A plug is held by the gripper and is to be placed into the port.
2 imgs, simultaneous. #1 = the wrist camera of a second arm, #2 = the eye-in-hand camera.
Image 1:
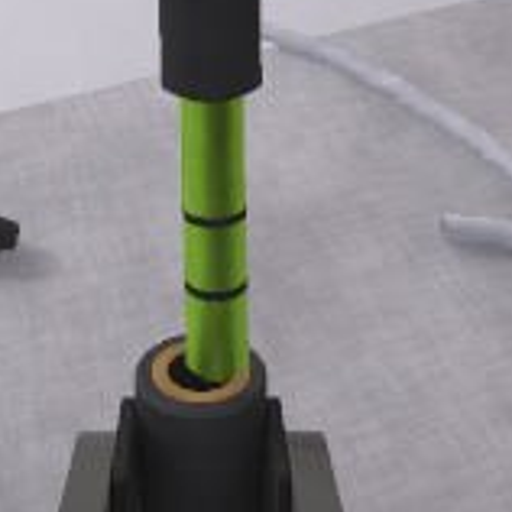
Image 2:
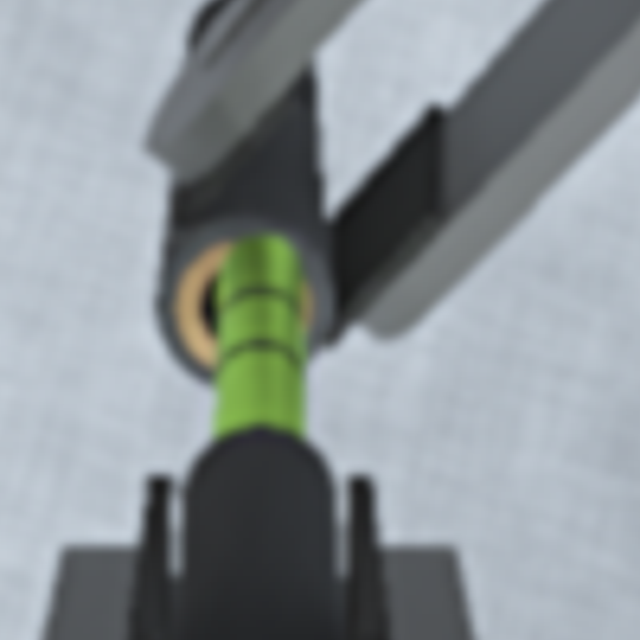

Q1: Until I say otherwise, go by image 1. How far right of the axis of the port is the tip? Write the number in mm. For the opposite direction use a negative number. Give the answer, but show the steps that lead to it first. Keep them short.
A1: Tip at [217, 368], port at [200, 370]
Gap along the axis ≈ 3.1 mm
Pushed straight in, it lands at [217, 396]
Its miss has a component of 17.0 px right
Scale that way ≈ 9.62 px/mm
Offset = 17.0 / 9.62 = 1.8 mm
=> 1.8
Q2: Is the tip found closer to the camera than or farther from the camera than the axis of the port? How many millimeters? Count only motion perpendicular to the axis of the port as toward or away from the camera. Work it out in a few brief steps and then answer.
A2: Image 1: tip at [217, 368], port at [200, 370]
Image 2: tip at [261, 269], port at [244, 307]
Let g be the gap along the axis, d the offset away from image 1's camera, and s the offset to the right in image 1
s ≈ 1.8 mm
In image 1 it looks 0.2 mm out along the axis: 0.82 g + 0.57 d = 0.2
In image 2 it looks 1.2 mm across the axis (right is positive): -0.62 d - 0.78 s = 1.2
Solving: g = 3.2 mm, d = -4.2 mm
=> closer, 4.2 mm
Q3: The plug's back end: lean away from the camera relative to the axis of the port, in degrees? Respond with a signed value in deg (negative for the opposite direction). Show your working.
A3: If it were straight, the plug would be seen about 56° from end-on
It's seen about 57° from end-on
Its back end leans 57 - 56 = 1° farther from the camera, so its tip points closer to the camera
=> 1
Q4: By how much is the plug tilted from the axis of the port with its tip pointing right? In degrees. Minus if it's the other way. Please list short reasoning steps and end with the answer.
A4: Tip at [217, 368]
30 mm back along its center line: [211, 82]
If it were straight, that would be at [218, 84]
The difference has a component of 7.2 px left
At about 10.22 px/mm, that's 7.2 / 10.22 = 0.7 mm
Its back end leans asin(0.7 / 30) = 1° that way, so its tip points right
=> 1
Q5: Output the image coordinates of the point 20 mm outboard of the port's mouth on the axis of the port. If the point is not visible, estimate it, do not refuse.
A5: [200, 191]
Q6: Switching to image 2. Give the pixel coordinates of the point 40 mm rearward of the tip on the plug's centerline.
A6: [258, 604]
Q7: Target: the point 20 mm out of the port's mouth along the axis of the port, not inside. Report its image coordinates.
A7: [240, 442]
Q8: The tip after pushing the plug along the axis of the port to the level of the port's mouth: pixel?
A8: [261, 252]
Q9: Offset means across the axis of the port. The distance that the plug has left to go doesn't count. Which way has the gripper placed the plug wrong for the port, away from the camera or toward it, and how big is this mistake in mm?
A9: Toward the camera, 4.4 mm.
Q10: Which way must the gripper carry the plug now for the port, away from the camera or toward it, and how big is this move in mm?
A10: Away from the camera, 4.4 mm.
